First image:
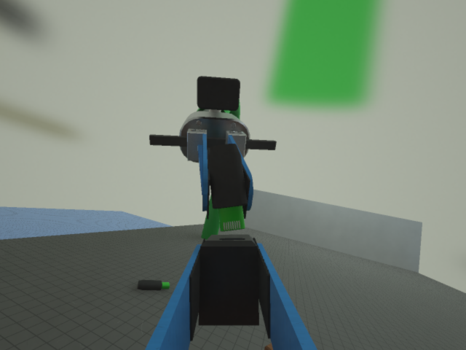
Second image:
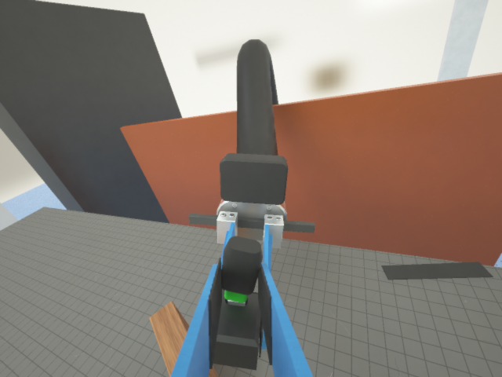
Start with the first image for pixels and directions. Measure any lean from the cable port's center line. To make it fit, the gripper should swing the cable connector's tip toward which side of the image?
Left

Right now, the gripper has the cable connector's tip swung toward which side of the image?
Right

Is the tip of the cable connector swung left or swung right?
It's swung right.
